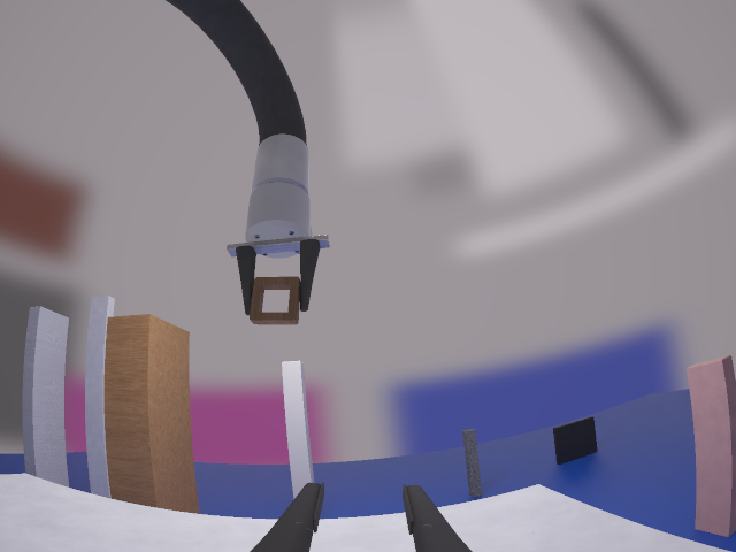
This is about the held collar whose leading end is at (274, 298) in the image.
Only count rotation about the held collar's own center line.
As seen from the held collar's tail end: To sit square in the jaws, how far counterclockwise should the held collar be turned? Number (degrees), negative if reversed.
-5
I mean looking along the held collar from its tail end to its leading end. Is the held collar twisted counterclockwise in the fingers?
yes
